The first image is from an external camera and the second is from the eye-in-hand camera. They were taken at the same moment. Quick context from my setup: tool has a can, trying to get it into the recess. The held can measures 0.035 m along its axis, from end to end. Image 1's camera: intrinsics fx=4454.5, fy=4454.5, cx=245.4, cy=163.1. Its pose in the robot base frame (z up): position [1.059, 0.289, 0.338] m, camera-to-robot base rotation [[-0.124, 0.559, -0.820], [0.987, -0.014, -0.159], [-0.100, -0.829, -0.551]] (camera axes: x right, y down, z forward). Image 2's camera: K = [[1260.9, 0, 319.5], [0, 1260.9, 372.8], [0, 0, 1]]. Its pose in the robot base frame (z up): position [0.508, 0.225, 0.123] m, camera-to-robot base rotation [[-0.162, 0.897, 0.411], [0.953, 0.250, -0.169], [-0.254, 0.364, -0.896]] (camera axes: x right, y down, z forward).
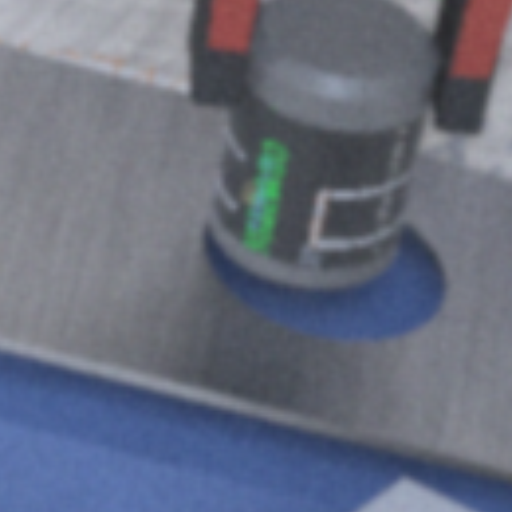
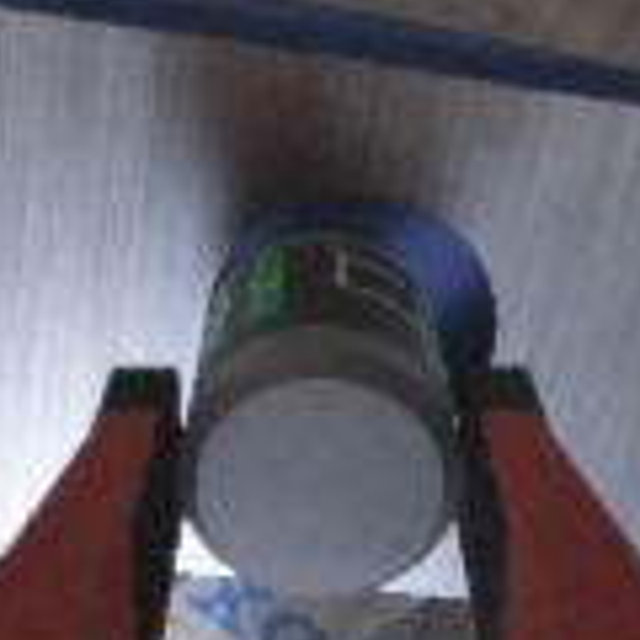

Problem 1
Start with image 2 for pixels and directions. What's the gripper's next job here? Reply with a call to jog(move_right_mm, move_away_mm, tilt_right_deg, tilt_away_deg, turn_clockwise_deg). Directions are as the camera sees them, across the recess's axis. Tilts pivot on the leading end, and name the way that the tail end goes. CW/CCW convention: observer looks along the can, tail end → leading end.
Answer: jog(3.6, 1.6, 4, 1, 0)
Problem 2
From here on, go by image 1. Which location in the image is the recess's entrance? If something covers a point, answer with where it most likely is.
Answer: [325, 260]
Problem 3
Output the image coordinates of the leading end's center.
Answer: [301, 240]
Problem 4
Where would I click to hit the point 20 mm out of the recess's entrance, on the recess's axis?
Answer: [360, 145]
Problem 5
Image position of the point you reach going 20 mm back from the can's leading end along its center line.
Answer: [325, 122]
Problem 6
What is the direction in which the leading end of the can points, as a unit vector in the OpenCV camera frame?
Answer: [-0.16, 0.80, 0.58]
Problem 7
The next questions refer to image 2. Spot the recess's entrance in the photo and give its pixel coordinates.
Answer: [351, 334]
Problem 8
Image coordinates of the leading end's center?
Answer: [320, 335]
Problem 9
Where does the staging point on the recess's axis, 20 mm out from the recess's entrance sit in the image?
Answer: [369, 412]
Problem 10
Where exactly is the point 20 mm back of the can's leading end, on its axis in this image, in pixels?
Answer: [320, 414]
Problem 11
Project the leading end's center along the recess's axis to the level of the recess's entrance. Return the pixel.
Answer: [318, 328]
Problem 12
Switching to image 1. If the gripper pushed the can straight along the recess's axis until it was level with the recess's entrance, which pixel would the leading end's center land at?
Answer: [297, 252]
